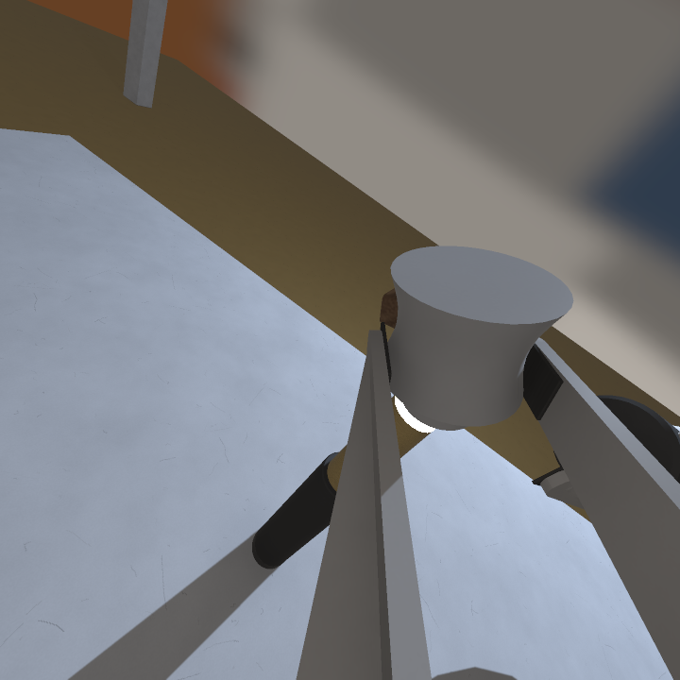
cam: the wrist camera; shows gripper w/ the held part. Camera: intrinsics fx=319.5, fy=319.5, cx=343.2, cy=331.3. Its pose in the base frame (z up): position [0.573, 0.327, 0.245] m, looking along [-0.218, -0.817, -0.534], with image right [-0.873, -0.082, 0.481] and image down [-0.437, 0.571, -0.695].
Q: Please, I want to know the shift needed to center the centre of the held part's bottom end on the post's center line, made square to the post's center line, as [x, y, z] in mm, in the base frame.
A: [0.2, -4.8, 0.0]
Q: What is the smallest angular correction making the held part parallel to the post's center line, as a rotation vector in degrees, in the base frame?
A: [0, -27, 0]
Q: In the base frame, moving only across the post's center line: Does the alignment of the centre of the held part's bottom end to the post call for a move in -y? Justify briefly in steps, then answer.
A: Move down in the image ≈ -3.1 mm, along [-0.79, 0.61, 0.00]
Move away from the camera ≈ 3.7 mm, along [-0.61, -0.79, 0.00]
y: -3.1 × 0.61 + 3.7 × -0.79 = -4.8 mm
Final answer: Yes
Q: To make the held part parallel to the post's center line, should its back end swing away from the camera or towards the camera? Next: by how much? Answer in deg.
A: Away, 17°
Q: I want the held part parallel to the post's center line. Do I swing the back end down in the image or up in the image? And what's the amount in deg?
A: Down, 21°
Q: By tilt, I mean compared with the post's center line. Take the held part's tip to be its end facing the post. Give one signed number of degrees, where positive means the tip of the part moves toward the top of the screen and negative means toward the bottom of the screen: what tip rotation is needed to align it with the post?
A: 21
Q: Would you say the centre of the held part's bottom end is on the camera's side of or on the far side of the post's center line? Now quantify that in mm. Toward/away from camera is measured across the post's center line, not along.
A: Camera's side, 3.7 mm
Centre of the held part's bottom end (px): (438, 399)
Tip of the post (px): (415, 409)
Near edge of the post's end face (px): (404, 420)
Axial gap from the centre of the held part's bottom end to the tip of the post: 13.4 mm
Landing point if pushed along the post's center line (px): (417, 419)
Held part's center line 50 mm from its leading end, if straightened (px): (547, 301)
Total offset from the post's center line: 4.9 mm
